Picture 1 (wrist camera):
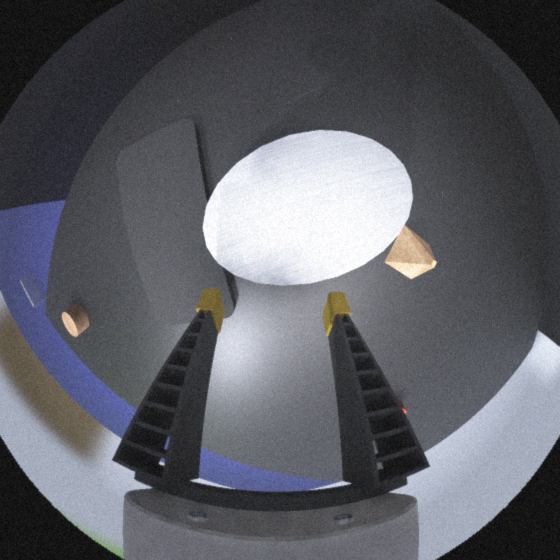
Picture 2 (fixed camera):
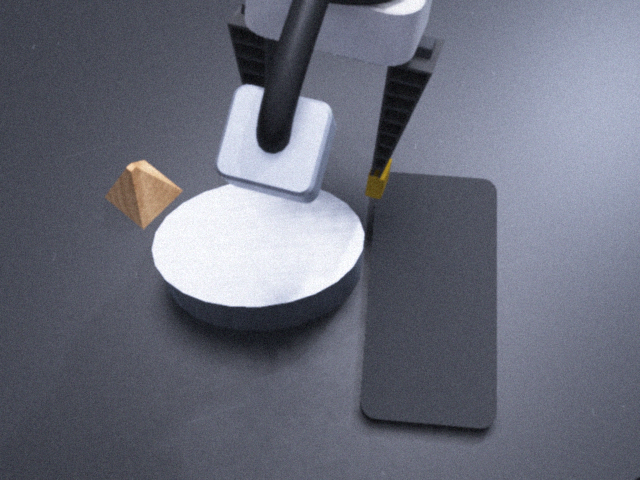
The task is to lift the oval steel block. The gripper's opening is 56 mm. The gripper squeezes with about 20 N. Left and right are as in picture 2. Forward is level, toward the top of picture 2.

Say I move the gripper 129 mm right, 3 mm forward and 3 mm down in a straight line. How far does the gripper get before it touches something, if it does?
All the way
